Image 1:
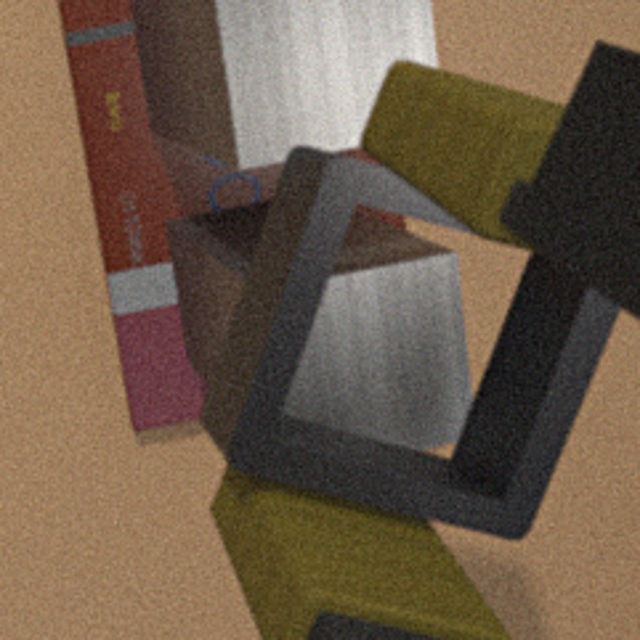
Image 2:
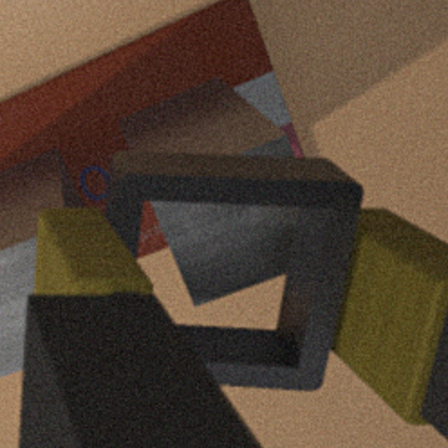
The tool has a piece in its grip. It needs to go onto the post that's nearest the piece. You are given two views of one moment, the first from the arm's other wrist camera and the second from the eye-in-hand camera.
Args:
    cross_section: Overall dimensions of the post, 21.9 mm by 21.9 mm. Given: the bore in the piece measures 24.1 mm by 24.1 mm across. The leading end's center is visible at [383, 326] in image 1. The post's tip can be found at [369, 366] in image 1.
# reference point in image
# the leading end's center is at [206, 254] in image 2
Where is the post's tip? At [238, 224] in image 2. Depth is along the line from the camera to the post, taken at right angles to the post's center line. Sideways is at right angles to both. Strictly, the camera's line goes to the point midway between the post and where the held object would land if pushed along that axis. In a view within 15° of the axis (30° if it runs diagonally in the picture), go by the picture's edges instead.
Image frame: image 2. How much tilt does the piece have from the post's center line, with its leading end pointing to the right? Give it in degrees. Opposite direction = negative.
0
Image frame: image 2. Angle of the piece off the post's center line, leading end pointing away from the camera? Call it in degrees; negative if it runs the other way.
0
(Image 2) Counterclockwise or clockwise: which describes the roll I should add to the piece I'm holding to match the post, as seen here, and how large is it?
Counterclockwise, 27°.
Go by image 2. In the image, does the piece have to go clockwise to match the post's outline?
No.
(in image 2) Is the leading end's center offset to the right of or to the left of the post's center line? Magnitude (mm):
left, 6.2 mm
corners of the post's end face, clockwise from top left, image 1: [258, 291], [457, 251], [476, 438], [285, 476]
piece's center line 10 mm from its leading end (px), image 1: [421, 349]
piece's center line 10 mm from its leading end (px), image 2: [219, 279]
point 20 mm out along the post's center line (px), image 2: [270, 272]
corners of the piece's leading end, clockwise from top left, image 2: [110, 150], [335, 157], [296, 352], [92, 339]
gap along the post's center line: 6.4 mm
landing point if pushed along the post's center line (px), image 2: [199, 240]
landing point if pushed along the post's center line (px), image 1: [362, 312]
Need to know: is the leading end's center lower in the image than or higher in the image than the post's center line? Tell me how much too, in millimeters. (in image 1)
higher, 6.2 mm
